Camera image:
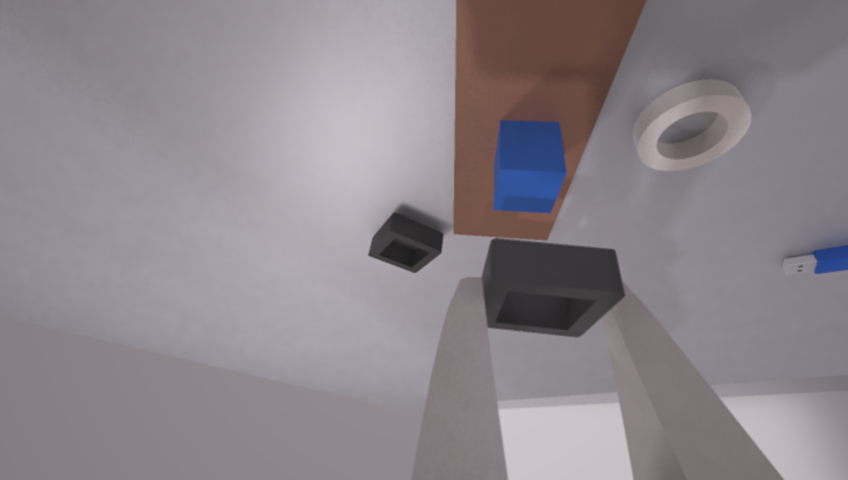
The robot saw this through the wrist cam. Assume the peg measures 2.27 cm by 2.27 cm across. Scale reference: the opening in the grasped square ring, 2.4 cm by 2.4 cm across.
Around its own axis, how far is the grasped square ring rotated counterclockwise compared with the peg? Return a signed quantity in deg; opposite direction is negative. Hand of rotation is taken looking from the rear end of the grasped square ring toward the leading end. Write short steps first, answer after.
Across its leading end, its midline runs from x=483, y=267 to x=593, y=278
Matched to the peg, that would run from x=483, y=268 to x=594, y=276
So it's rolled about 3° clockwise
Answer: -3
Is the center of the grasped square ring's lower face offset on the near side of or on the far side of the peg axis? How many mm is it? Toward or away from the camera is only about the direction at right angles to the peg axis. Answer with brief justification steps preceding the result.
Leading end at x=538, y=272, peg at x=527, y=192
Gap along the axis ≈ 33.1 mm
Pushed straight on, it lands at x=533, y=195
Its miss has a component of 3.6 px to the far side
Scale that way ≈ 1.77 px/mm
Offset = 3.6 / 1.77 = 2.0 mm
Answer: 2.0 mm to the far side
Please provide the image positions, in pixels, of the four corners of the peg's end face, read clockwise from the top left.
x=500, y=169, x=566, y=172, x=550, y=213, x=493, y=210
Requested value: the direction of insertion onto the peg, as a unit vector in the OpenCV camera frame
[0.11, -0.83, 0.55]
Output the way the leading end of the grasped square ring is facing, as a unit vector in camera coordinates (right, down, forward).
[0.11, -0.83, 0.55]
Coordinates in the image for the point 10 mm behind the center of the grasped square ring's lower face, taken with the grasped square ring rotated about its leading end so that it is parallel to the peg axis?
x=539, y=301
